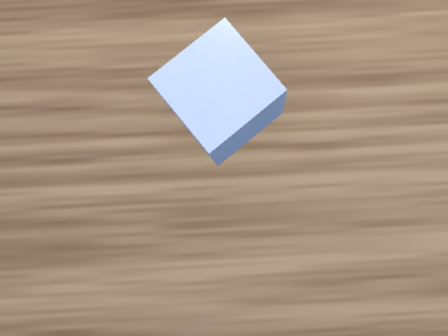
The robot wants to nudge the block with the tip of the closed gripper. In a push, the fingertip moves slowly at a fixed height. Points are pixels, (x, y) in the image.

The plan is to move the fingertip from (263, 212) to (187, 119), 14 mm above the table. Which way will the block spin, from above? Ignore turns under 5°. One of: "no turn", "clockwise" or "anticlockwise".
clockwise
